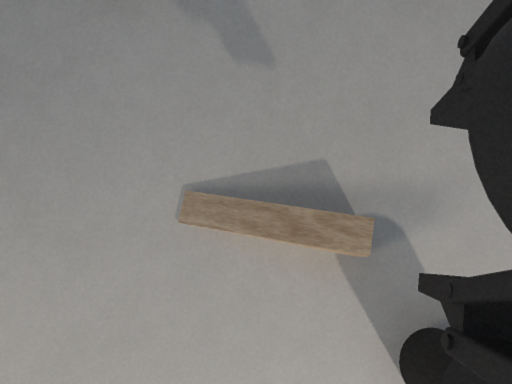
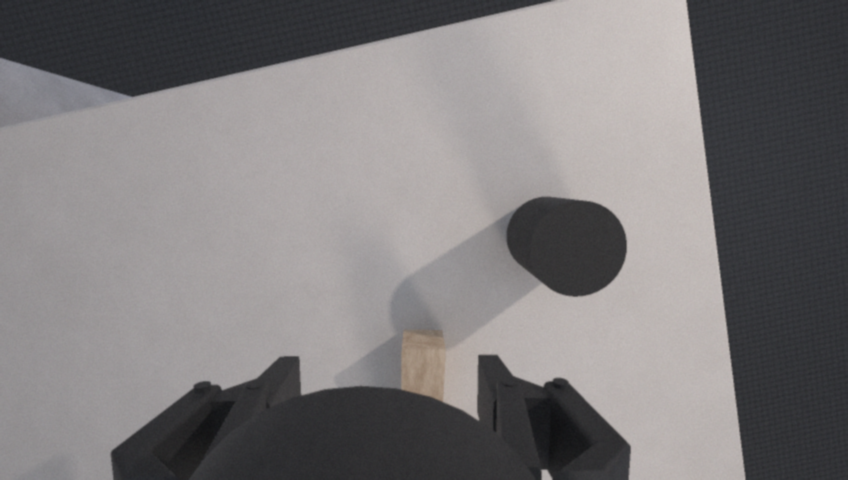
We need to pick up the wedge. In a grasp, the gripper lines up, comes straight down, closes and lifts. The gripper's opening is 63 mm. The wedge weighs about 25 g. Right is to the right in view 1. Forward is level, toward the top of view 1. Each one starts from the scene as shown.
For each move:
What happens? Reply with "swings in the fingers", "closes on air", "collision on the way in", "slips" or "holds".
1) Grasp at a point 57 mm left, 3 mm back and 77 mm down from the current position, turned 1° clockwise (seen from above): holds
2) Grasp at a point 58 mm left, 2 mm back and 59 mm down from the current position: closes on air
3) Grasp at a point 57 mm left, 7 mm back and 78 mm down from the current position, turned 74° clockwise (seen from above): collision on the way in
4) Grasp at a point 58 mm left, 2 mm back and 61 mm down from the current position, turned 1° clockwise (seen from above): closes on air
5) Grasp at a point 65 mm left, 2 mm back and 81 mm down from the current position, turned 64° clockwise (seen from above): collision on the way in
